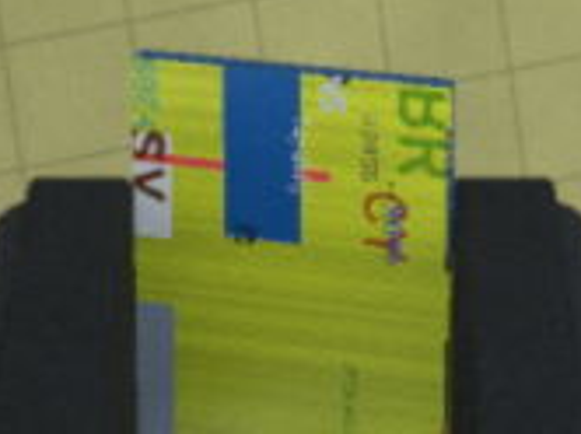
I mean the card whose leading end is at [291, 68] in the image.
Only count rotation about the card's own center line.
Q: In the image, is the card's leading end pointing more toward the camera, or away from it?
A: toward
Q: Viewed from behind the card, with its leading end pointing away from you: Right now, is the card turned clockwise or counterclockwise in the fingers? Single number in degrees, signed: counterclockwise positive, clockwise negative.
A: 14
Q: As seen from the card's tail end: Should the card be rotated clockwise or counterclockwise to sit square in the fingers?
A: clockwise
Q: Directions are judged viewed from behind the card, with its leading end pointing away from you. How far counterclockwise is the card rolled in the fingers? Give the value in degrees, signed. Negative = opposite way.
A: 14
